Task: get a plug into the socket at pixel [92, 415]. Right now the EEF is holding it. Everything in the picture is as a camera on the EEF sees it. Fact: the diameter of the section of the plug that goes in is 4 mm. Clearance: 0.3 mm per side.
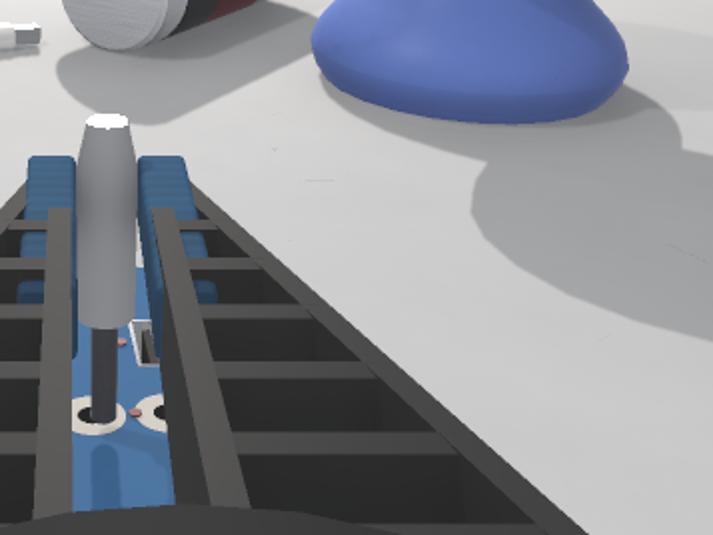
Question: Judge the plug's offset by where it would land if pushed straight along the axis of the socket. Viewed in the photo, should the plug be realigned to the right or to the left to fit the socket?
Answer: Left

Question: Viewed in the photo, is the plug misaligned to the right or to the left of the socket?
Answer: Right

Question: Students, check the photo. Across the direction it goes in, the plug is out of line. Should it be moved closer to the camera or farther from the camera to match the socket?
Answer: Farther

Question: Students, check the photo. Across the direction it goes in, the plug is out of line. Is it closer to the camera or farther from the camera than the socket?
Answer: Closer
